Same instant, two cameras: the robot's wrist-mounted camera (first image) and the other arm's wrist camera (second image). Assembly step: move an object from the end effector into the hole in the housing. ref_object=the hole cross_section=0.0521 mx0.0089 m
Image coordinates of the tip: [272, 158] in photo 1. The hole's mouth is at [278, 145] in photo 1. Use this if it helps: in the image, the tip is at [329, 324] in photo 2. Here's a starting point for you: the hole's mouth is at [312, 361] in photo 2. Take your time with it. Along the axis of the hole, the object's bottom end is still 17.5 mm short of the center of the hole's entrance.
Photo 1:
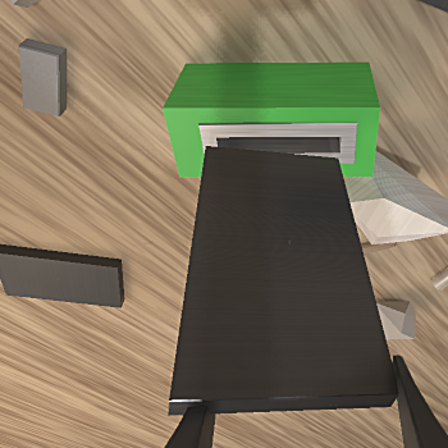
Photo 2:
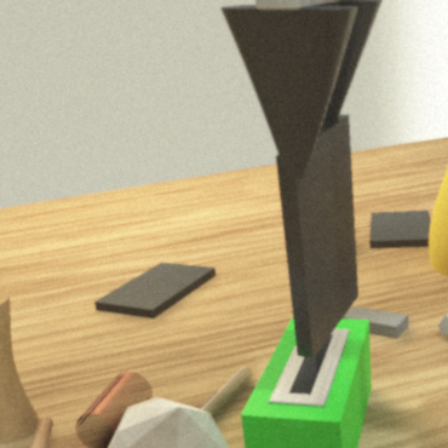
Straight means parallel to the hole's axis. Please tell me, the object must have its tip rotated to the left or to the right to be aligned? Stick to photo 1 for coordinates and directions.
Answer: To the right.
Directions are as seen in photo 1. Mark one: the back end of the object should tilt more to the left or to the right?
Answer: left
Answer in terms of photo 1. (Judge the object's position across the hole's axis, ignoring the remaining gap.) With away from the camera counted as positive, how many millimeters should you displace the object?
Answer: 8 mm
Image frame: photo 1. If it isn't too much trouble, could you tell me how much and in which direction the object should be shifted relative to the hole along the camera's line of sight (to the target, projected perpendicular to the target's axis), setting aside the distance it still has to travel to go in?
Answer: 8 mm away from the camera
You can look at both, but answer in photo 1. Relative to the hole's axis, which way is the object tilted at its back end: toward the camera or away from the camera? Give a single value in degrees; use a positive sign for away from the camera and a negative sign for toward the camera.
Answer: -1
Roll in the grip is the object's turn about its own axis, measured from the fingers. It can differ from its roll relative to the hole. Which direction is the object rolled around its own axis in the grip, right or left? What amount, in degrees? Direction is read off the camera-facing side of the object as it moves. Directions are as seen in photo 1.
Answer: Right, 13°
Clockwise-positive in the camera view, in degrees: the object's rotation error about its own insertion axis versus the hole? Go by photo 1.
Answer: 13°
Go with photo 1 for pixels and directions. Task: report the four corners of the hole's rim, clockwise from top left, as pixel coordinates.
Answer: [215, 137], [341, 136], [340, 153], [218, 153]
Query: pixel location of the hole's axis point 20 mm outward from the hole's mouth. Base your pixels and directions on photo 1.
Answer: [275, 179]
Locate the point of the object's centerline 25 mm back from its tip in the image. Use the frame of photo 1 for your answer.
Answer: [276, 209]
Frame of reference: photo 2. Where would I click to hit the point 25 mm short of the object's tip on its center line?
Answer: [325, 271]
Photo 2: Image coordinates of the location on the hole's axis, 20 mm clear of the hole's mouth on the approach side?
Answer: [309, 319]
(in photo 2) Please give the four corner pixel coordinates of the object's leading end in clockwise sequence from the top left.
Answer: [344, 294], [358, 296], [313, 359], [297, 356]
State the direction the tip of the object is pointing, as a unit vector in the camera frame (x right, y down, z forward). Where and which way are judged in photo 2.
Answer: [0.12, 0.87, 0.48]
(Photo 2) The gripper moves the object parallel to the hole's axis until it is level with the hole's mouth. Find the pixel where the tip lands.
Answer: [332, 361]
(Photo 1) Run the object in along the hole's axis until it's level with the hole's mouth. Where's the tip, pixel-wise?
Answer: [275, 129]
